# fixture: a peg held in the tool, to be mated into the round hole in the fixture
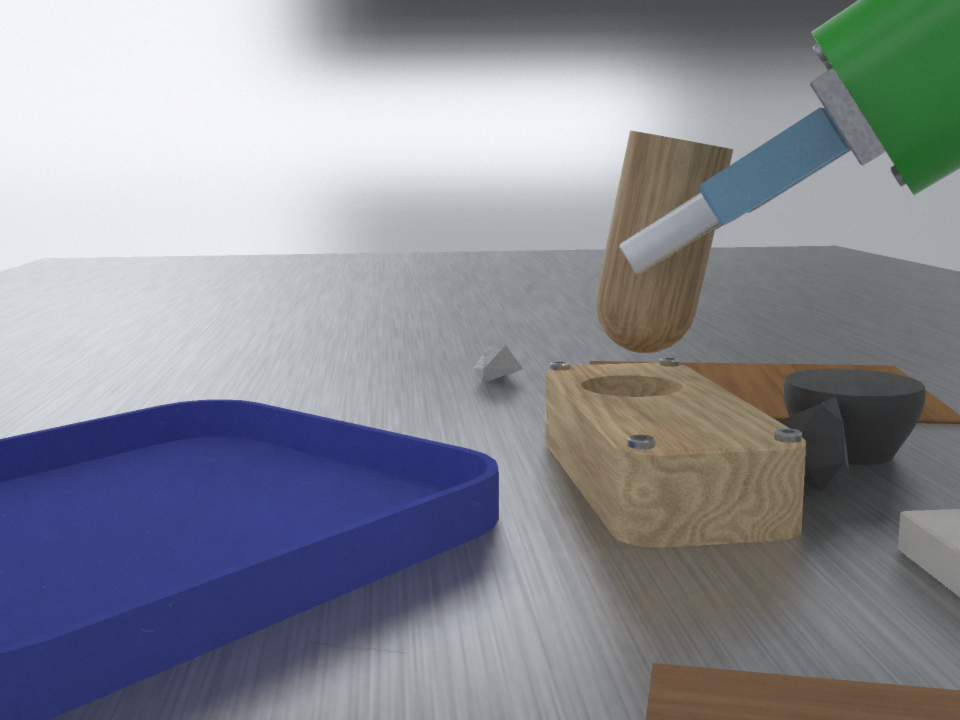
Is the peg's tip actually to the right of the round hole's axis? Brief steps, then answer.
Tip at (635, 350), round hole at (631, 385)
Gap along the axis ≈ 9.7 mm
Pushed straight in, it lands at (634, 382)
Its miss has a component of 3.2 px to the right
Scale that way ≈ 3.45 px/mm
Offset = 3.2 / 3.45 = 0.9 mm
Answer: Yes
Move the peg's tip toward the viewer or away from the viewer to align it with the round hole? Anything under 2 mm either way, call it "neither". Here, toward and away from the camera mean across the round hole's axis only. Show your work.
Tip at (635, 350), round hole at (631, 385)
Gap along the axis ≈ 9.7 mm
Pushed straight in, it lands at (634, 382)
Its miss has a component of 2.7 px away from the viewer
Scale that way ≈ 0.72 px/mm
Offset = 2.7 / 0.72 = 3.8 mm
Answer: Toward
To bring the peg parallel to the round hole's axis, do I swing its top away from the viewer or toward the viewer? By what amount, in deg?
1° away
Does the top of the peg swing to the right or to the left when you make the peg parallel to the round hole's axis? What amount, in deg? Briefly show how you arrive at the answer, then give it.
Tip at (635, 350)
50 mm back along its center line: (672, 180)
If it were straight, that would be at (638, 177)
The difference has a component of 33.7 px to the right
At about 3.57 px/mm, that's 33.7 / 3.57 = 9.4 mm
Its top leans asin(9.4 / 50) = 11° that way, so its tip points to the left
Answer: 11° left
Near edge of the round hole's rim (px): (631, 396)
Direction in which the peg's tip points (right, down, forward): [-0.18, 0.96, 0.22]
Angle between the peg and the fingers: 46°
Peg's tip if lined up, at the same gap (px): (632, 352)
